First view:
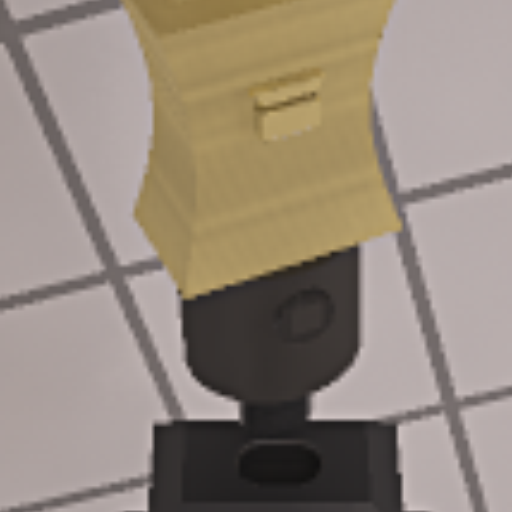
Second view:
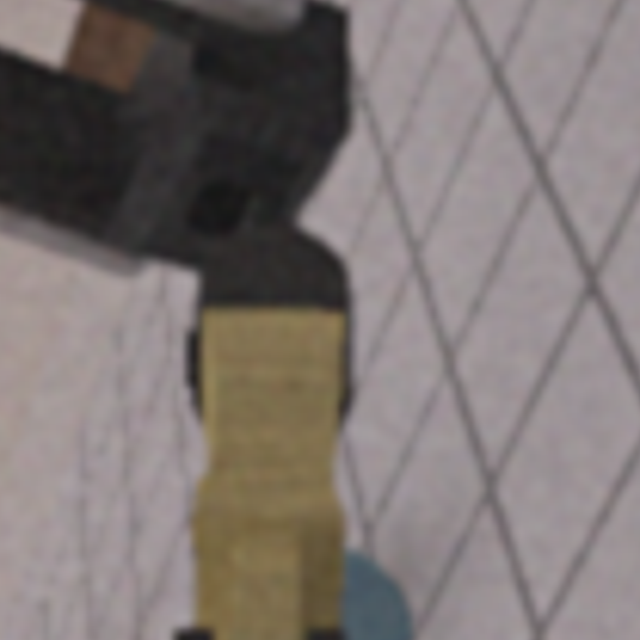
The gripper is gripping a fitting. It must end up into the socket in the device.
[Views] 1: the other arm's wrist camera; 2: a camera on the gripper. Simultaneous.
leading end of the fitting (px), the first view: (276, 414)
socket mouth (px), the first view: (279, 461)
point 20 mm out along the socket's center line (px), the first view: (282, 216)
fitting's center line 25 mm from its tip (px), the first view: (260, 103)
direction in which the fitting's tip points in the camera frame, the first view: [0.05, 0.71, 0.70]
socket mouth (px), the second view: (219, 211)
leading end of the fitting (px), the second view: (275, 232)
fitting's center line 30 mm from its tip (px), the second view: (268, 550)
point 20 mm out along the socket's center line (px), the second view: (210, 423)
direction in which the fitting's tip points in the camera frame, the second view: [0.01, -0.71, 0.70]
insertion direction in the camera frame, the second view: [0.01, -0.74, 0.67]
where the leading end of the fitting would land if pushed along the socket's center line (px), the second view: (275, 229)
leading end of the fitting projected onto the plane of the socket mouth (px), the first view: (276, 417)

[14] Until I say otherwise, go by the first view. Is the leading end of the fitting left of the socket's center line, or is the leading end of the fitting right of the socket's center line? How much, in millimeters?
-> left, 0.2 mm

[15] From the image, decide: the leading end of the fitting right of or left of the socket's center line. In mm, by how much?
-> left, 0.2 mm

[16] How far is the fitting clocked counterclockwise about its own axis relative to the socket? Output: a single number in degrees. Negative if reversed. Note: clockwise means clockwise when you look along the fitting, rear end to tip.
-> 23

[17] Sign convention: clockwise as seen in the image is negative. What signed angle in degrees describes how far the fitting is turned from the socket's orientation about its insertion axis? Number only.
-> 23

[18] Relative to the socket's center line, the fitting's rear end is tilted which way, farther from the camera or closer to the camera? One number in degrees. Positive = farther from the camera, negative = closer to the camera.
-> -1

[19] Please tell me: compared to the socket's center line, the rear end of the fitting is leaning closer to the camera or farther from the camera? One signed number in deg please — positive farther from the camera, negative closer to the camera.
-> -1

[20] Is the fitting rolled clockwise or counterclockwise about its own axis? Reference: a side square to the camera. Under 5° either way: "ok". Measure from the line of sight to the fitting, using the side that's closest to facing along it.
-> counterclockwise

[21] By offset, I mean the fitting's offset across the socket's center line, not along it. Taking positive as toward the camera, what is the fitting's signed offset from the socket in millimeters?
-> -4.2 mm

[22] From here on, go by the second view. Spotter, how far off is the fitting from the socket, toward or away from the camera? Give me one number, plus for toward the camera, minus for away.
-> -1.4 mm

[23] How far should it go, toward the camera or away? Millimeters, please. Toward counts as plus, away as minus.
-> +1.4 mm
